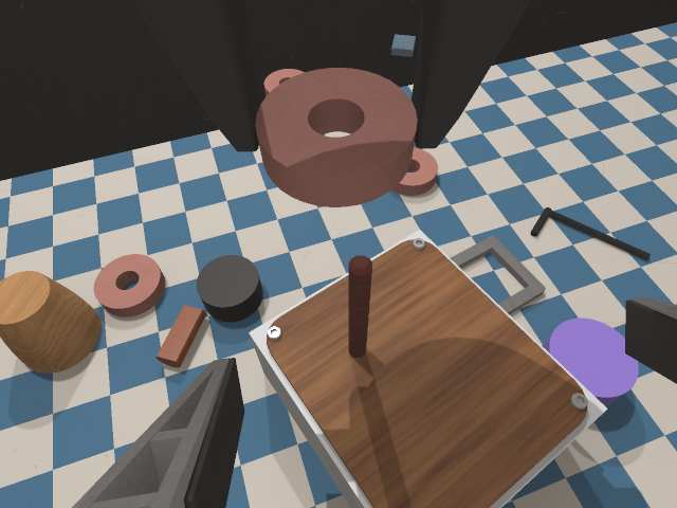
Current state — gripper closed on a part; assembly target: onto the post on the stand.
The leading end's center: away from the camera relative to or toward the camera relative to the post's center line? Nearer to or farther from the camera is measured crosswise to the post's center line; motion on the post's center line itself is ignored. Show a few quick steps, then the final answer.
Leading end at (337, 149), post at (360, 262)
Gap along the axis ≈ 37.2 mm
Pushed straight on, it lands at (339, 247)
Its miss has a component of 14.7 px away from the camera
Scale that way ≈ 2.83 px/mm
Offset = 14.7 / 2.83 = 5.2 mm
Answer: Away
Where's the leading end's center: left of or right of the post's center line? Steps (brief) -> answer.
Leading end at (337, 149), post at (360, 262)
Gap along the axis ≈ 37.2 mm
Pushed straight on, it lands at (339, 247)
Its miss has a component of 21.3 px left
Scale that way ≈ 3.48 px/mm
Offset = 21.3 / 3.48 = 6.1 mm
Answer: Left
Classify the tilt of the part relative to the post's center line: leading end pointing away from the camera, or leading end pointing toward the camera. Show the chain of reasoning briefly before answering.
Leading end at (337, 149)
10 mm back along its center line: (336, 114)
If it were straight, that would be at (336, 113)
The difference has a component of 1.2 px toward the camera
At about 3.06 px/mm, that's 1.2 / 3.06 = 0.4 mm
Its rear end leans asin(0.4 / 10) = 2° that way, so its leading end points away from the camera
Answer: Away
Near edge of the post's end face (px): (360, 268)
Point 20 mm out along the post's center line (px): (362, 216)
